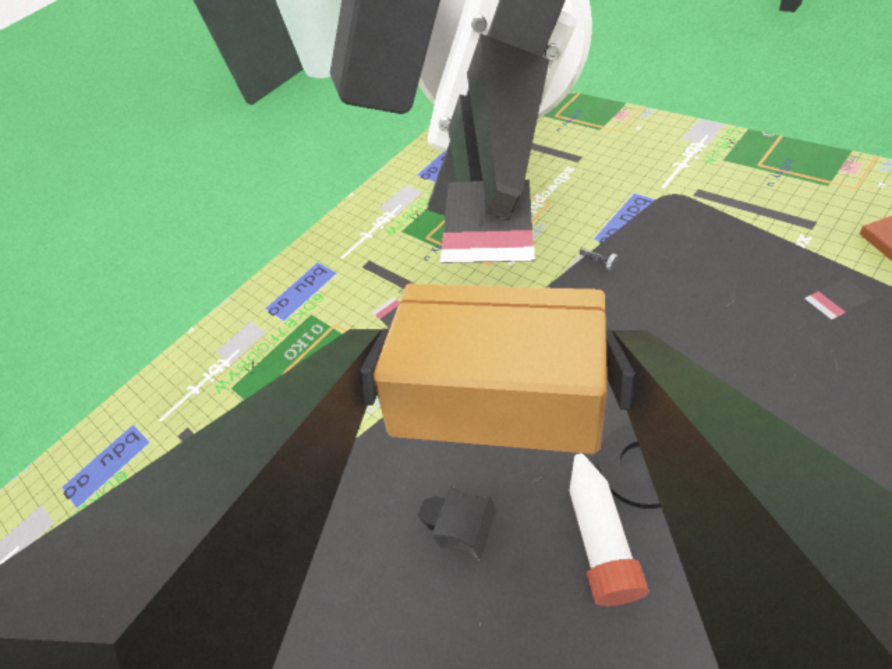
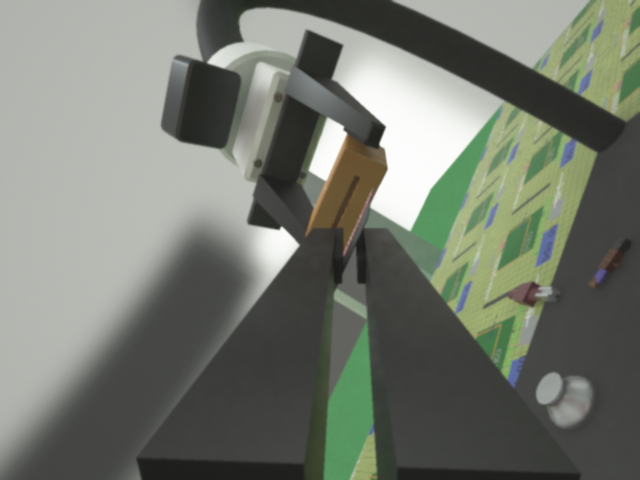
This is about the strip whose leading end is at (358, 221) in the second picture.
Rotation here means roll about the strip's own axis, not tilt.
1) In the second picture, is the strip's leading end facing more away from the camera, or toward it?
Away
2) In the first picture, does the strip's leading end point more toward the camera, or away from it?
Toward
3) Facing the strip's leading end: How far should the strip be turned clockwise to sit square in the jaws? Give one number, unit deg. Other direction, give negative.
+23
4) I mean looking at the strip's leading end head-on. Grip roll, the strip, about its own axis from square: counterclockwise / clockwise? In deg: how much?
Counterclockwise, 23°
